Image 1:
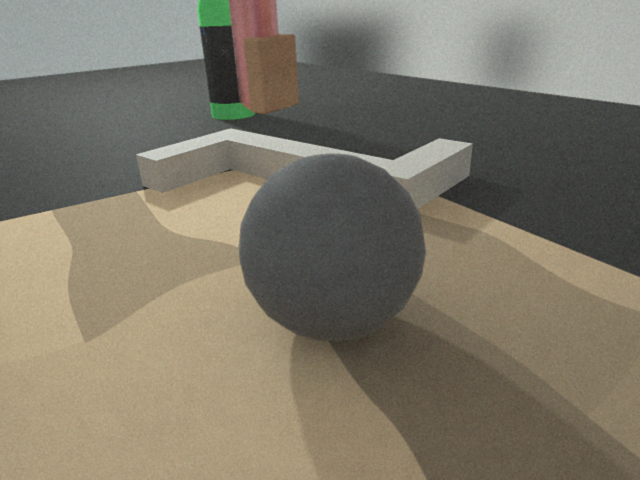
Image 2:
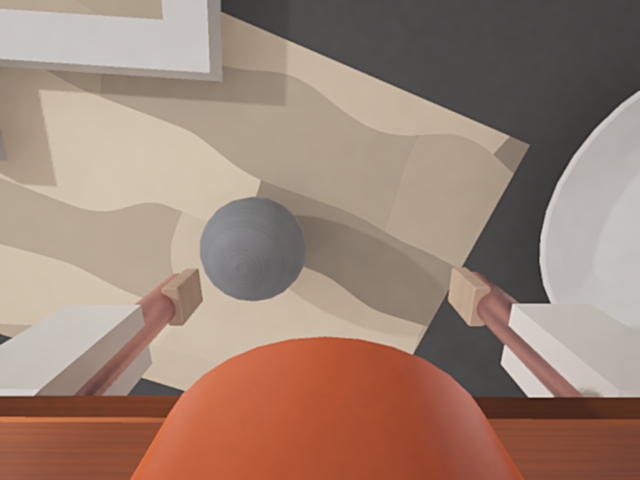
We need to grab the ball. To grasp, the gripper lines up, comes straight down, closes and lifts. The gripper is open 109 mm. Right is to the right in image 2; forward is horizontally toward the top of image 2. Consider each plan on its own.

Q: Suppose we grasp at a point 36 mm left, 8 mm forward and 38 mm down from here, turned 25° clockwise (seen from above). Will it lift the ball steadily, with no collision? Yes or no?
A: Yes

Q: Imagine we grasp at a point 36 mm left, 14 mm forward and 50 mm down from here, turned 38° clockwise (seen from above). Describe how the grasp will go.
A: It's held firmly, and lifts cleanly.

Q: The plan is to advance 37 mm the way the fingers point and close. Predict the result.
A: A finger hits the ball on the way in.

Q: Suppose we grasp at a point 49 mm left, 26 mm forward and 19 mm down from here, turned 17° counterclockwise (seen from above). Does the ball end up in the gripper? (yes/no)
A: no

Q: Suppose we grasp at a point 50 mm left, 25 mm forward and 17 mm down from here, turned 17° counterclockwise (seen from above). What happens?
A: The fingers miss it, and close on air.

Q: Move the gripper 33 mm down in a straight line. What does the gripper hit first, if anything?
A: The ball

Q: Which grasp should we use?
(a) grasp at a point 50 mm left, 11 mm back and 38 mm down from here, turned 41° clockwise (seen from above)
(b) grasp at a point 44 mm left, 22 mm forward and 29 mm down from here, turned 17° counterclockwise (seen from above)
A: (a)

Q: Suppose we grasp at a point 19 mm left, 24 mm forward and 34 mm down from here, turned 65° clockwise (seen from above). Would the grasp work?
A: No

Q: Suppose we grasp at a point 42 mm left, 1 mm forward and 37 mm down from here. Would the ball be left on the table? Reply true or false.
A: false
